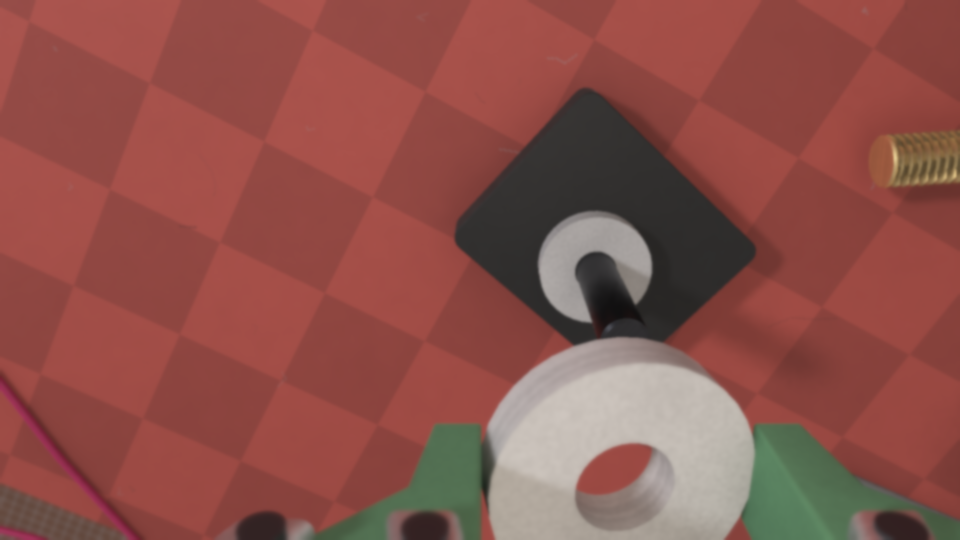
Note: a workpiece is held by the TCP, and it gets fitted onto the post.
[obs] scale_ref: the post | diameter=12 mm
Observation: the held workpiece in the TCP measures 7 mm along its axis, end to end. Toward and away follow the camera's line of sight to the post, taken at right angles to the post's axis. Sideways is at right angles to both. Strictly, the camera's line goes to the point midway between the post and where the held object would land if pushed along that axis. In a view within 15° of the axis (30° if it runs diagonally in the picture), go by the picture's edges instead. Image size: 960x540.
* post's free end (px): (625, 343)
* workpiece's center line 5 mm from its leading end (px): (619, 477)
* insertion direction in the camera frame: [0.00, -0.34, 0.94]
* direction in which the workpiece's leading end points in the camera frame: [-0.17, -0.33, 0.93]
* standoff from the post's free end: 75.8 mm
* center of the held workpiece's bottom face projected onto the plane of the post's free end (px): (554, 262)
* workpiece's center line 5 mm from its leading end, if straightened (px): (612, 477)

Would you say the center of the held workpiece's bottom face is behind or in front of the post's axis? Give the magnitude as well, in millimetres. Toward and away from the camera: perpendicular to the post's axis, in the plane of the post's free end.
25.0 mm in front

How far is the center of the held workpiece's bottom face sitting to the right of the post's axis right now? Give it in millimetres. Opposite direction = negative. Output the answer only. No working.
-9.2

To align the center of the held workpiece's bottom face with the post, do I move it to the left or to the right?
right

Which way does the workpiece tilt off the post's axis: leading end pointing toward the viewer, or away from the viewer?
toward

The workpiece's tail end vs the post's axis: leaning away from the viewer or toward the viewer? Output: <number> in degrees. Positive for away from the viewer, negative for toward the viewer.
3

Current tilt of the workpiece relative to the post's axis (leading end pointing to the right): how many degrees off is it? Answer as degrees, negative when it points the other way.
-9

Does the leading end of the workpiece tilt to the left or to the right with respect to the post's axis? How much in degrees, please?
9° left

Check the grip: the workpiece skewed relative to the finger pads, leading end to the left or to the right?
left
